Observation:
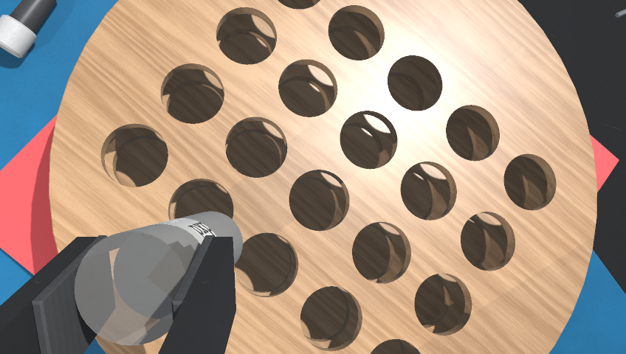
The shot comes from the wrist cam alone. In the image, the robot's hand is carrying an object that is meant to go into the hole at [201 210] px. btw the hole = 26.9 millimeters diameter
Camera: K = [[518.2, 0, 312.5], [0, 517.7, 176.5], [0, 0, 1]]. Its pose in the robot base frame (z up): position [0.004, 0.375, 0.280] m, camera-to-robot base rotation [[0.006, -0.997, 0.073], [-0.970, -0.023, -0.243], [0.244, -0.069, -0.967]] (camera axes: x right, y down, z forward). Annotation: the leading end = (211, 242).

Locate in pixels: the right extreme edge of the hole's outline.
(233, 210)
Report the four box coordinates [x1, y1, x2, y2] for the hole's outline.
[168, 178, 233, 242]
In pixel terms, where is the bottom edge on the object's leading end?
(211, 271)
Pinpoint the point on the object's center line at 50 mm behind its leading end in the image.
(179, 260)
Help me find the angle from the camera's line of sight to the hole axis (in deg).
5.0 deg
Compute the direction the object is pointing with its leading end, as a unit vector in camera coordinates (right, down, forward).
[0.00, 0.02, 1.00]
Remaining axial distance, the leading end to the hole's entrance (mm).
Unclear when looking along the axis: about 0 to 10 mm. A look from the side would help.
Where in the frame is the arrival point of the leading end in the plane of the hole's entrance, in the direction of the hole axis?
(211, 243)
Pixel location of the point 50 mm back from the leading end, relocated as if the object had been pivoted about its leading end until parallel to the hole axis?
(207, 240)
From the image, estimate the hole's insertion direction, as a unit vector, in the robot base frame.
[-0.07, -0.08, -0.99]
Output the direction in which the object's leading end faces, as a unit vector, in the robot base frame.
[0.06, -0.24, -0.97]
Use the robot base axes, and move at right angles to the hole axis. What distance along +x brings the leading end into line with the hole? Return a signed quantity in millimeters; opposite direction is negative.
+13.6
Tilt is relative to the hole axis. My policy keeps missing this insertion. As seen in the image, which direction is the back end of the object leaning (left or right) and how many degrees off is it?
Left, 9.4 degrees
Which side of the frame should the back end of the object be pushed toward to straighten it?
Right
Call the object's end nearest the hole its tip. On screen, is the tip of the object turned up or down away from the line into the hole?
up
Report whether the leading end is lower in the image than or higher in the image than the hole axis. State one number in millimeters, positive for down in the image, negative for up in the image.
+13.6
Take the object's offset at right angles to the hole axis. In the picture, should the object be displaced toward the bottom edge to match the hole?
No
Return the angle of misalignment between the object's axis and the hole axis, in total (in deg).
11.8 deg
